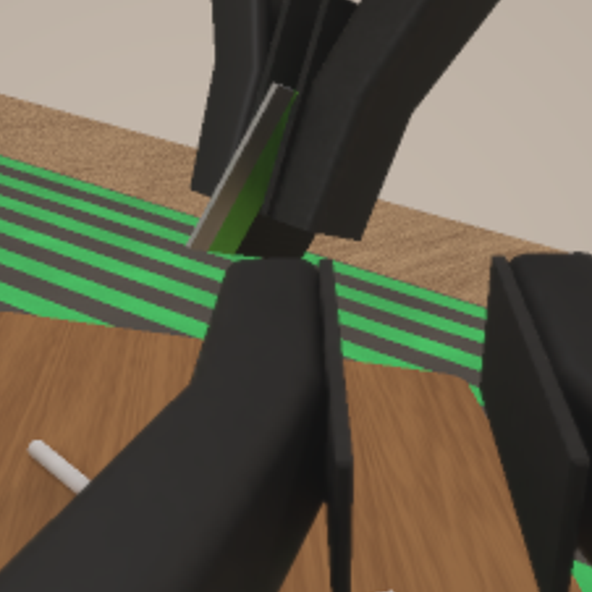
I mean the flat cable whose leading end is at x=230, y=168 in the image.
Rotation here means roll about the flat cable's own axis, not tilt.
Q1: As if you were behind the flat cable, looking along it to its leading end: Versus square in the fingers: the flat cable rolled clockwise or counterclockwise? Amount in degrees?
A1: counterclockwise, 16°
